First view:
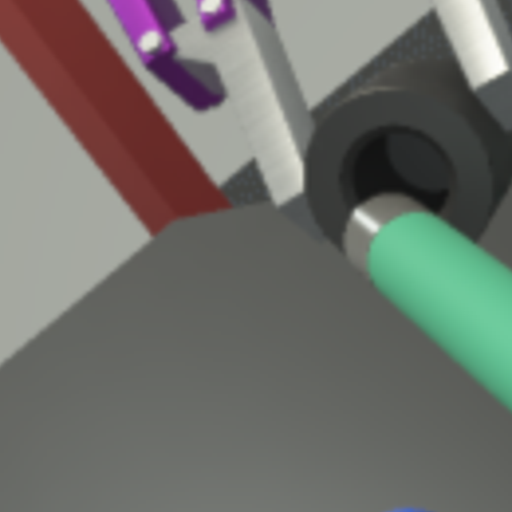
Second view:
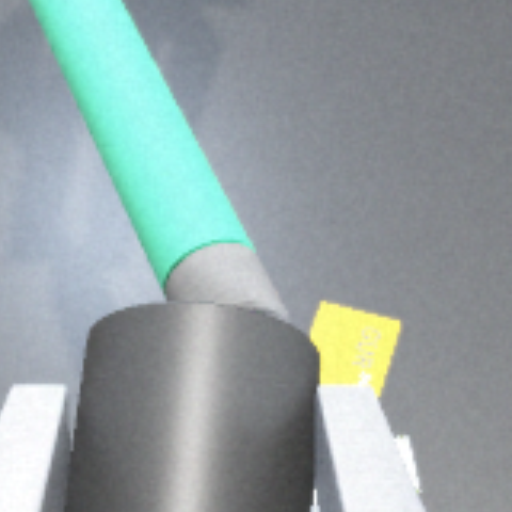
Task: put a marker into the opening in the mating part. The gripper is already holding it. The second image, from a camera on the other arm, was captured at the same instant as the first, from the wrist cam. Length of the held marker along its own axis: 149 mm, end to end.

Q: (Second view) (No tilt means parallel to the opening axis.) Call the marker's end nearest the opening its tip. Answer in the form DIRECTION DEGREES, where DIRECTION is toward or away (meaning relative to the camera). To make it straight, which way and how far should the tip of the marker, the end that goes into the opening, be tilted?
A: away 18

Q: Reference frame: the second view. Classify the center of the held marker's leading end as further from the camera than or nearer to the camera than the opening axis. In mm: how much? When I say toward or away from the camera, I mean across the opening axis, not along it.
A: further, 6.9 mm

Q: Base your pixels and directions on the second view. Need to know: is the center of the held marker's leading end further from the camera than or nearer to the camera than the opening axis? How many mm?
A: further, 6.9 mm

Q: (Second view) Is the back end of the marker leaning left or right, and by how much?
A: Left, 25°

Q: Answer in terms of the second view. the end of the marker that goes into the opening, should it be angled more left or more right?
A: left
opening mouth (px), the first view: (398, 183)
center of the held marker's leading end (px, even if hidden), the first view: (388, 237)
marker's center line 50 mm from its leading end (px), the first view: (487, 318)
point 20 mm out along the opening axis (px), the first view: (374, 210)
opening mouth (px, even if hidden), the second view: (203, 350)
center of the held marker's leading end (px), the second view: (243, 341)
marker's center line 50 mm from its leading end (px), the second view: (144, 141)
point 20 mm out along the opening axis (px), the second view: (215, 233)
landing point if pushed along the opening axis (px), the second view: (240, 370)
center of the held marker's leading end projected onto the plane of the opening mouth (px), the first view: (393, 230)

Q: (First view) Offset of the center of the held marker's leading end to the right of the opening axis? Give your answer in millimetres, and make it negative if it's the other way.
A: -1.7

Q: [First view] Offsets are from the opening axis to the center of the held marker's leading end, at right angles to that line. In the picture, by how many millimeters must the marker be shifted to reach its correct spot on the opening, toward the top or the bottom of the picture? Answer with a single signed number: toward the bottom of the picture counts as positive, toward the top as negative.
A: -8.9 mm

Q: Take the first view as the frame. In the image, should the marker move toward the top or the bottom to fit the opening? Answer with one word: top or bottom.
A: top
